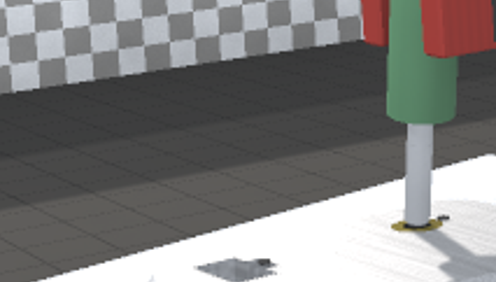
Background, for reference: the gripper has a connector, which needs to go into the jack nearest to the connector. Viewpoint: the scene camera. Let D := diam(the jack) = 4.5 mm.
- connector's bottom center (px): (417, 223)
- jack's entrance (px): (417, 225)
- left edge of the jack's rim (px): (402, 226)
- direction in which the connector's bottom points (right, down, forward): [-0.05, 0.96, 0.26]
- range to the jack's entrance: 30.3 cm
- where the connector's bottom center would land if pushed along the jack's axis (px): (417, 225)
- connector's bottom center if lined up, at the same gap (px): (416, 223)

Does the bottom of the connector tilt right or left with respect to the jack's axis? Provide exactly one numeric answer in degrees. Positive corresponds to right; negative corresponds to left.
-5

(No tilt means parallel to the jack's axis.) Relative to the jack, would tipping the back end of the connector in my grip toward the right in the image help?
No

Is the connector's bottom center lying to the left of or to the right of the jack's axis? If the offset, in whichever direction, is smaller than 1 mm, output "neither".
neither

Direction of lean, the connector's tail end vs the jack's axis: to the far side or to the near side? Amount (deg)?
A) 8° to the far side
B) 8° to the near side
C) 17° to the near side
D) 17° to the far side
B
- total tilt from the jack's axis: 9°
